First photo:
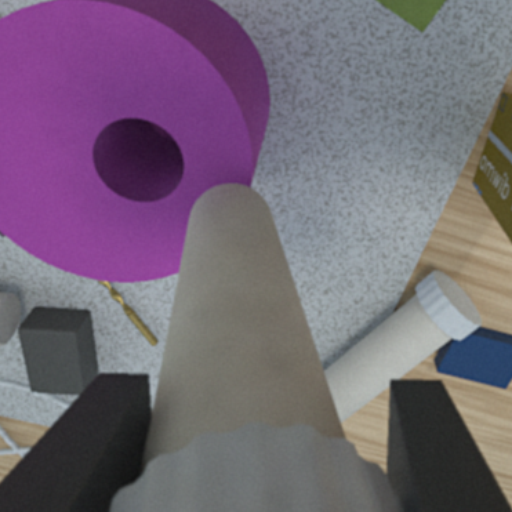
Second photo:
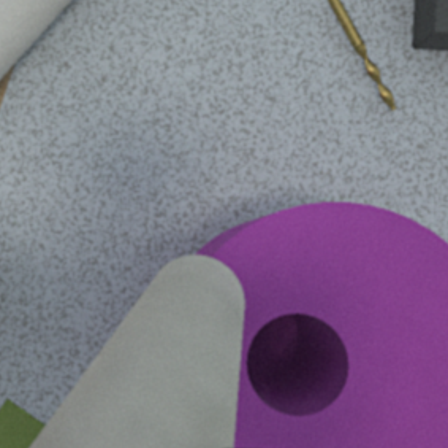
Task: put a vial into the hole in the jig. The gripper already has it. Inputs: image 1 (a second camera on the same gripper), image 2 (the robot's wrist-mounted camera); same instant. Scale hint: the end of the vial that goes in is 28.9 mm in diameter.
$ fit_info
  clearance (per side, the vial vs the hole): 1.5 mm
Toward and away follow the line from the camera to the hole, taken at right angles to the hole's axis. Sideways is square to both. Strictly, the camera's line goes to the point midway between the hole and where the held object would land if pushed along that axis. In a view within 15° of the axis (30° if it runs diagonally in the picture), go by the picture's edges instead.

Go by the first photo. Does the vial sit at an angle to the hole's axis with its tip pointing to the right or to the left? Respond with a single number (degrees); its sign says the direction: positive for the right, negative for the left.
-3.3
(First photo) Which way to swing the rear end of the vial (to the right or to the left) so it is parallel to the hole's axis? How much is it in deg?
left, 3.3°
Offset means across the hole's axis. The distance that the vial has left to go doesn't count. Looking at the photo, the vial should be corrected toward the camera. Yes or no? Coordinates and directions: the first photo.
Yes
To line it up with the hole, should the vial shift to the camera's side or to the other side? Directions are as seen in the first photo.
the camera's side
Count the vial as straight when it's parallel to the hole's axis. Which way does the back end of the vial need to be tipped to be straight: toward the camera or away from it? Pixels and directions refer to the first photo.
The back end needs to be tipped away from the camera.
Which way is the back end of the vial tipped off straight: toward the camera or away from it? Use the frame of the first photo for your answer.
The back end is tipped toward the camera.
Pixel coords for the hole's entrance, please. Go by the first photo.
(138, 161)
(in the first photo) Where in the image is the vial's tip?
(231, 222)
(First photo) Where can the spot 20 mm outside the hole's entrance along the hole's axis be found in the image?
(118, 186)
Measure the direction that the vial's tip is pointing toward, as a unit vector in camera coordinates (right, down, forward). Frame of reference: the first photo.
[-0.16, -0.23, 0.96]
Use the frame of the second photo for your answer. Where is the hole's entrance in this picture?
(297, 364)
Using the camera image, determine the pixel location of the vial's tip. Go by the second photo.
(196, 300)
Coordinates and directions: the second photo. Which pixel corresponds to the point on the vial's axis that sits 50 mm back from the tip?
(173, 361)
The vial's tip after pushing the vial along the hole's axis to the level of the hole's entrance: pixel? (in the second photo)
(194, 299)
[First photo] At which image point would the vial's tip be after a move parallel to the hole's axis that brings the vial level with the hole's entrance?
(234, 212)
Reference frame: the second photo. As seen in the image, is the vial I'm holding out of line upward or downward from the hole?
upward
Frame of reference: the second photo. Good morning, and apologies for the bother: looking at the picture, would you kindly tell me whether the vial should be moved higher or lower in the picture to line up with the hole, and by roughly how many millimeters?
Lower, by 20 mm
